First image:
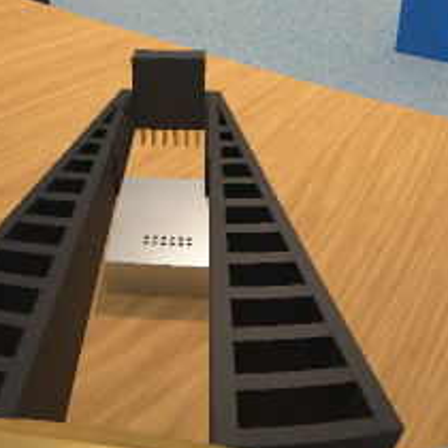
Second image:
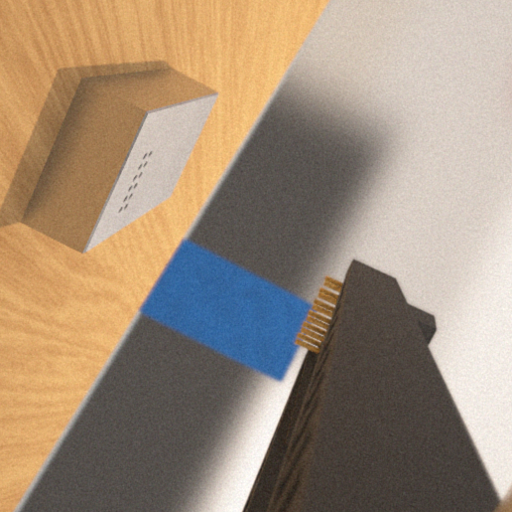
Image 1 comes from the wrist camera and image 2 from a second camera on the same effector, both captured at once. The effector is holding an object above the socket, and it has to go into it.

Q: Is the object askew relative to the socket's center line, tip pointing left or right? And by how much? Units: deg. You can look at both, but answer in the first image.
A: right, 2 deg

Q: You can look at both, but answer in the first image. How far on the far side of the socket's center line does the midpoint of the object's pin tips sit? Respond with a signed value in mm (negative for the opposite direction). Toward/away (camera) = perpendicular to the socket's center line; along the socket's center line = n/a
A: -20

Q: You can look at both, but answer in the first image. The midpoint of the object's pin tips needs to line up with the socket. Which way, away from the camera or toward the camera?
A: away

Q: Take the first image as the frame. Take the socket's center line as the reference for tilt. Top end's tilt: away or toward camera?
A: away

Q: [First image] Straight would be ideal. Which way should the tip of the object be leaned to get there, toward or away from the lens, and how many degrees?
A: Away from the lens, 2°
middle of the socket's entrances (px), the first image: [167, 240]
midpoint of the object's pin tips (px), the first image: [170, 142]
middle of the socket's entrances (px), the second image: [135, 181]
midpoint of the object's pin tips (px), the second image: [310, 309]
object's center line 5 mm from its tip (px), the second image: [328, 317]
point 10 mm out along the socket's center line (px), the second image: [167, 198]
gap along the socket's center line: 59 mm
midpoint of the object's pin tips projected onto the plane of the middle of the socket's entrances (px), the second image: [101, 202]
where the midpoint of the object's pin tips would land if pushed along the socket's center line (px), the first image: [167, 273]

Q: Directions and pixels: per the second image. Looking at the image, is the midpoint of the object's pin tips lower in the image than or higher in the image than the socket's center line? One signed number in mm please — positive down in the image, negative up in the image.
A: 9

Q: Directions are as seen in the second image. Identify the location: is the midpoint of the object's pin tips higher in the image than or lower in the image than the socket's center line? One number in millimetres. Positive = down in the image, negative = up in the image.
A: 9

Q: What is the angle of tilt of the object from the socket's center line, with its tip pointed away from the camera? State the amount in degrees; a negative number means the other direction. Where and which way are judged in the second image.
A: -1
